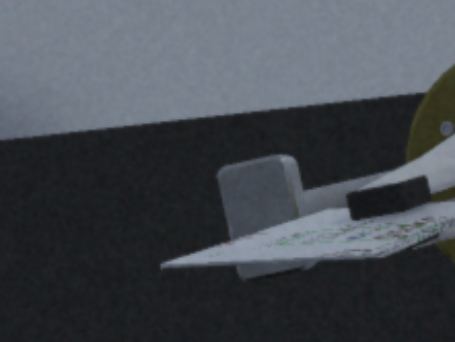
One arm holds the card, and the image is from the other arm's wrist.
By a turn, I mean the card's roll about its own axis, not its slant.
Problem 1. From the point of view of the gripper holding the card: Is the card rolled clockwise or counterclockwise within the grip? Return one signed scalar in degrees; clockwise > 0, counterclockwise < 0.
-6
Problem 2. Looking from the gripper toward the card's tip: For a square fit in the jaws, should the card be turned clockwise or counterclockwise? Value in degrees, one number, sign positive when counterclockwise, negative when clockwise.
-6
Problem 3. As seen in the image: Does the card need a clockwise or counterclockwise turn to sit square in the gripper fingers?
counterclockwise
